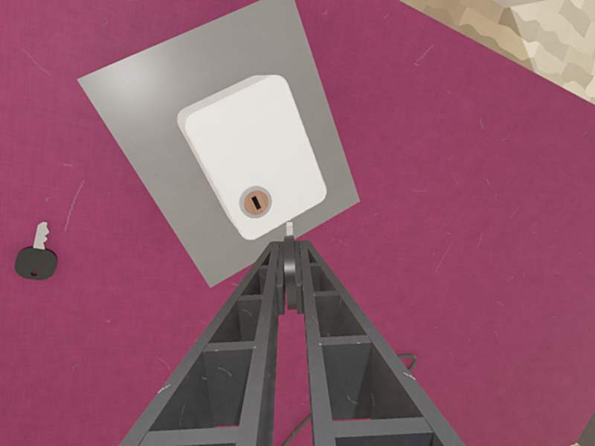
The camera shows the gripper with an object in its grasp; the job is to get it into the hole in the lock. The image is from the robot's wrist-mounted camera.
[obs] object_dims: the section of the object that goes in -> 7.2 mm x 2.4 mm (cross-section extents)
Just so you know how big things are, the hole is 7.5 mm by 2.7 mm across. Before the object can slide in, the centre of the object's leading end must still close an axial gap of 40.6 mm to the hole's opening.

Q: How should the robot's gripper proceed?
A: Swing the object's rear end 21° right and 11° toward the top of the picture, pivoting on its leading end. Roll it 18° counterclockwise, as seen from its rear end. Shift the object 2.2 mm left and 2.3 mm toward the bottom of the picture. Then push it straight in.

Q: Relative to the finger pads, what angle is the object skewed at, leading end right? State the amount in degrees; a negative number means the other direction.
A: 0
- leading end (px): (289, 224)
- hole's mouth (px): (256, 202)
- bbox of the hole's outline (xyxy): [250, 195, 261, 210]
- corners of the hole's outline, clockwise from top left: (250, 197), (255, 195), (261, 207), (257, 210)
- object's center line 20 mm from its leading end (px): (290, 252)
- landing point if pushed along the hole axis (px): (260, 198)
